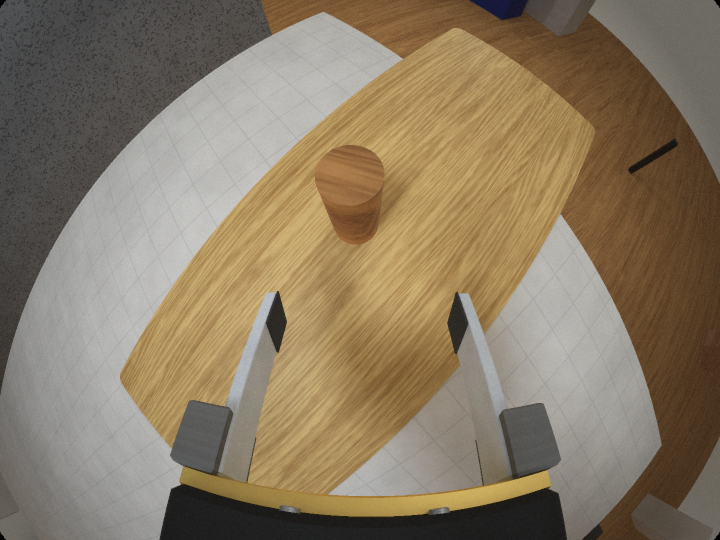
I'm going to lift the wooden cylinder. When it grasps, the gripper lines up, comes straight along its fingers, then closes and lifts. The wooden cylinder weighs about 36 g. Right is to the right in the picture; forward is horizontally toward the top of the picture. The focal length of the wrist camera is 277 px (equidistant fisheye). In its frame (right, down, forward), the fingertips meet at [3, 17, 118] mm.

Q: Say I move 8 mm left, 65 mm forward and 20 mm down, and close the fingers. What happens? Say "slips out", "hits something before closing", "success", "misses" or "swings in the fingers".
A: success

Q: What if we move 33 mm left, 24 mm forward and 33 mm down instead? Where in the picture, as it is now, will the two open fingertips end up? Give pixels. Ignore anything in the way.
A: [249, 265] and [374, 265]

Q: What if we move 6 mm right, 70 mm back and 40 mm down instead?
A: [315, 421] and [438, 420]
